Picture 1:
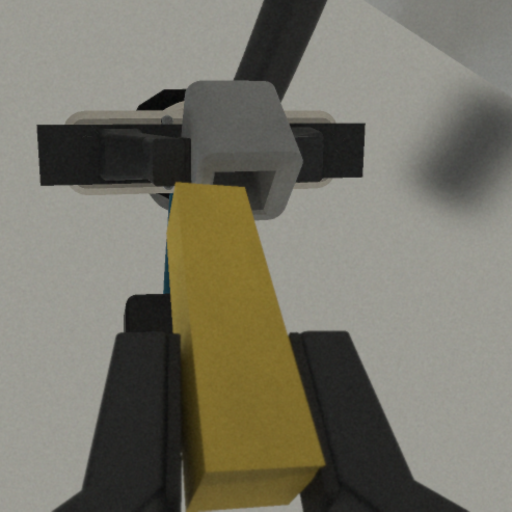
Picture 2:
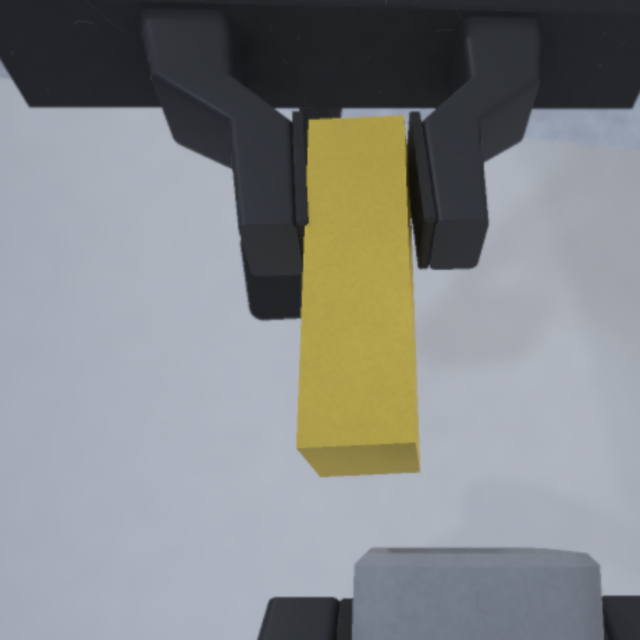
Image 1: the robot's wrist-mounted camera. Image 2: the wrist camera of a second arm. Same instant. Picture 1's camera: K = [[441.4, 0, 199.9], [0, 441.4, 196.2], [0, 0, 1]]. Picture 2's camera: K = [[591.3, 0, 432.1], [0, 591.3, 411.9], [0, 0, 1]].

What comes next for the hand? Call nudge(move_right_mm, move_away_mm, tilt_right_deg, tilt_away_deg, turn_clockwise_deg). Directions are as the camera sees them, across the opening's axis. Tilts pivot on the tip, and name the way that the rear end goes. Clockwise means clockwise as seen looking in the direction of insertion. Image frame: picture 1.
nudge(10.6, 12.9, -1, 9, -6)
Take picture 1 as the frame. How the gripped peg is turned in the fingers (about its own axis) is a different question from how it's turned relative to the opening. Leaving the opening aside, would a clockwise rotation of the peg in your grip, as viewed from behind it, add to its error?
Yes
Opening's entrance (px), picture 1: [241, 194]
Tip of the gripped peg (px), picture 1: [204, 210]
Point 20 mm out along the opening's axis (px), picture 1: [255, 252]
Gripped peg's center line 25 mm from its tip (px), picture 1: [218, 292]
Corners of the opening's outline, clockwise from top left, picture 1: [215, 174], [277, 173], [264, 212], [208, 214]
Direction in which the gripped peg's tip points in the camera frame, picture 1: [-0.11, -0.65, 0.75]
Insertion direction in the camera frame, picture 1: [-0.13, -0.76, 0.64]
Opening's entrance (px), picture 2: [459, 550]
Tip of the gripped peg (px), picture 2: [363, 461]
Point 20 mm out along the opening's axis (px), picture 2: [458, 405]
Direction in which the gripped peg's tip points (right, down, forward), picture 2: [0.04, 0.94, -0.35]
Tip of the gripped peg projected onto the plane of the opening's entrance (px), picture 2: [361, 548]
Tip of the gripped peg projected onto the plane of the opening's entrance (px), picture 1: [197, 172]
